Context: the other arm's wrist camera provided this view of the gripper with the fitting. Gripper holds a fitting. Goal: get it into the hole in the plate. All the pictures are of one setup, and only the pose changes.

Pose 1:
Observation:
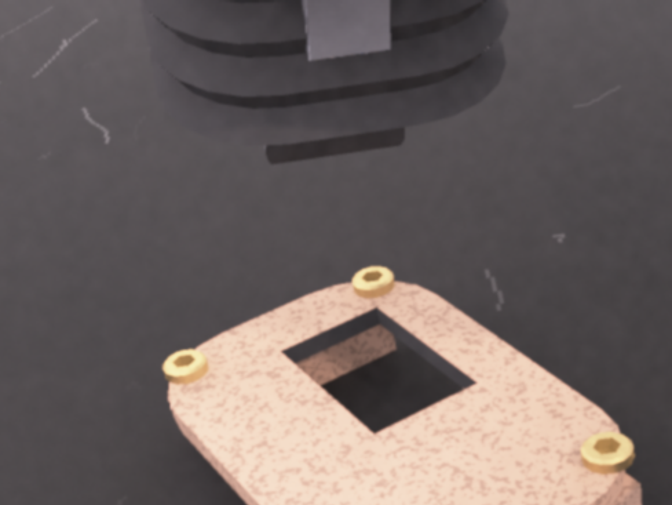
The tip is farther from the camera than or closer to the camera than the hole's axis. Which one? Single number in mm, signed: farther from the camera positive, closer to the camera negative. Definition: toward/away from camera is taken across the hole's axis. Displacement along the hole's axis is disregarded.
2.9
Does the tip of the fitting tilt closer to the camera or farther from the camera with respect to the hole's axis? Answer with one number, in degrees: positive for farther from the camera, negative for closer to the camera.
12.6
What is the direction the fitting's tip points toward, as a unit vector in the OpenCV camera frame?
[0.01, 0.62, 0.78]
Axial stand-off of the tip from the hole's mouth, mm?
37.9 mm

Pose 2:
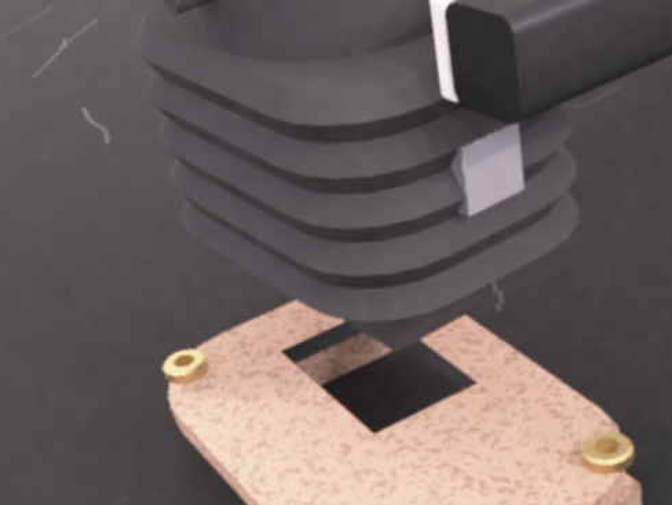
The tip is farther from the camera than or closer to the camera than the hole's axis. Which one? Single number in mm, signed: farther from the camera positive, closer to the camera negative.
1.2
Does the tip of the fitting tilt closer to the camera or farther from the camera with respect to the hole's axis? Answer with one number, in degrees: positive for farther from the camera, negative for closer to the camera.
-0.5
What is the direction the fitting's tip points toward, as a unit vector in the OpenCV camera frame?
[0.14, 0.77, 0.62]
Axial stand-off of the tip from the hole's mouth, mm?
10.1 mm
